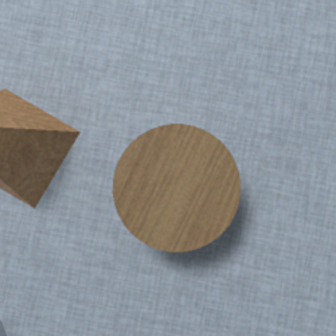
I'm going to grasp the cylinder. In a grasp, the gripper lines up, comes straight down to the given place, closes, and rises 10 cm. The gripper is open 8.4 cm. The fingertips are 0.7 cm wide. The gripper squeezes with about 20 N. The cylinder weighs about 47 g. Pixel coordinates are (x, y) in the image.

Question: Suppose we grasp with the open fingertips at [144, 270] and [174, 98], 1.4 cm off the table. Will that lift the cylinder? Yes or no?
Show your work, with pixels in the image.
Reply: Way in: clear.
The fingers overlap it by 1.8 cm from their tips.
Width at the pads: 5.4 cm
Once gripped, the pads press on it about 10° from head-on.
Weight: about 47 g
Center of mass: [177, 188], 0.9 cm horizontally from the middle of where it's gripped
The pads can hold that.
Answer: Yes
